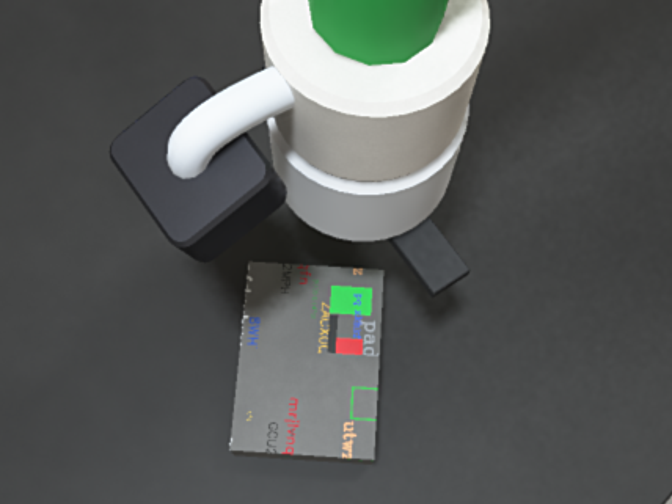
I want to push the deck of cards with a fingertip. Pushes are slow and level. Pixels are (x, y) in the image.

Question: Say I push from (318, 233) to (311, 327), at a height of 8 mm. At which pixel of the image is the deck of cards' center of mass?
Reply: (309, 362)

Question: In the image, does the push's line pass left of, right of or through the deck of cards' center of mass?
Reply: Through it

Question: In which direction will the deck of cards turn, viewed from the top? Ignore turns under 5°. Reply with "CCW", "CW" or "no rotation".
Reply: no rotation
